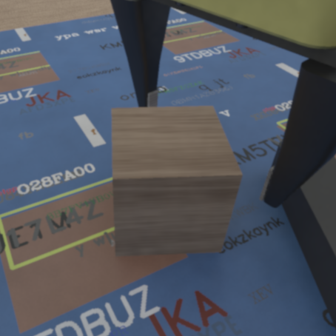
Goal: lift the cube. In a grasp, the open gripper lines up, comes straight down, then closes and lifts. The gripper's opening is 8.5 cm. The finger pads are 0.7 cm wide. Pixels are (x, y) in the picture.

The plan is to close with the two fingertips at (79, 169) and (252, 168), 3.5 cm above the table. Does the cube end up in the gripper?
Yes
